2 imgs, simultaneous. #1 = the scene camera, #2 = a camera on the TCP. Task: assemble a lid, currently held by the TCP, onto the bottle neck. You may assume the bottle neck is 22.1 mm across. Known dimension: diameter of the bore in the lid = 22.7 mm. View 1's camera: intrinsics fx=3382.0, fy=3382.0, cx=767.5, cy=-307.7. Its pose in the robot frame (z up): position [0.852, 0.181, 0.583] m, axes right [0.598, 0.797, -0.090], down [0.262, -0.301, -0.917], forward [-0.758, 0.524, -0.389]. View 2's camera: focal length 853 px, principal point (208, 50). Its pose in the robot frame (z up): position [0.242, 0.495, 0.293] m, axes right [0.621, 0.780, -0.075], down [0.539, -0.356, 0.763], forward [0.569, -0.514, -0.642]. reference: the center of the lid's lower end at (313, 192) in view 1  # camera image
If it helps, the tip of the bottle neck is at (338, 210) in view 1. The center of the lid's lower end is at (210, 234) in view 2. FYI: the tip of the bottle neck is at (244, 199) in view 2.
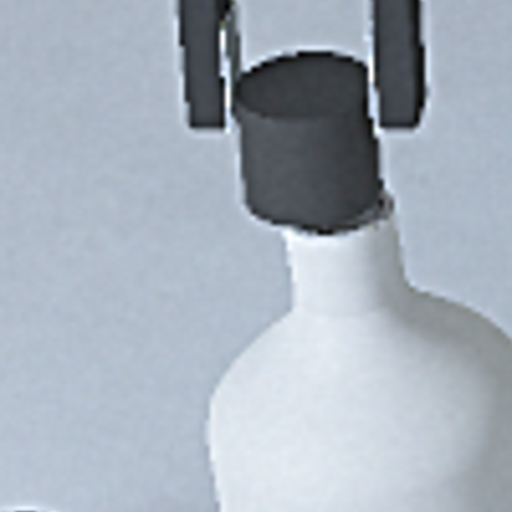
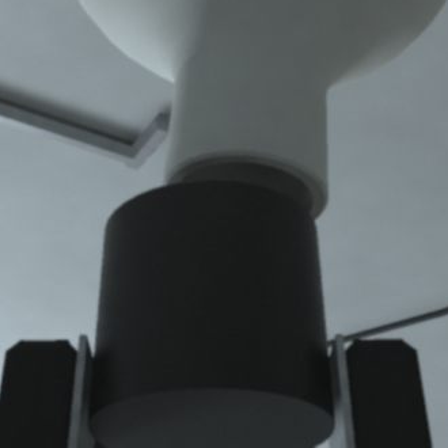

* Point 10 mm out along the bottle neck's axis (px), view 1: (330, 166)
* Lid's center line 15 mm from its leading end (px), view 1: (308, 126)
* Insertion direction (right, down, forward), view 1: [0.09, 0.92, 0.39]
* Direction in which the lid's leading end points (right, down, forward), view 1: [0.01, 0.92, 0.39]
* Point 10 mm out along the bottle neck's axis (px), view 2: (240, 269)
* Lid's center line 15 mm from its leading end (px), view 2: (211, 349)
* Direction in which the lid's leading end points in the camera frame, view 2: [0.00, -0.76, 0.65]
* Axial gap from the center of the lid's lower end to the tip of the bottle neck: 5.0 mm
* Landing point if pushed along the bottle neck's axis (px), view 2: (213, 201)
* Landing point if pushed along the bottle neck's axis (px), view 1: (317, 214)
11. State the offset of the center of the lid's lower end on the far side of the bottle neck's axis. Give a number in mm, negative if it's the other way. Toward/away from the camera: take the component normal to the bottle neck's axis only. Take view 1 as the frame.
-0.1
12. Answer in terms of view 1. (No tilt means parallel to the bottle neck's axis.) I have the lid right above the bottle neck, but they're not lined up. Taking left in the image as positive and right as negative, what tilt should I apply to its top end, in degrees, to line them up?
4°
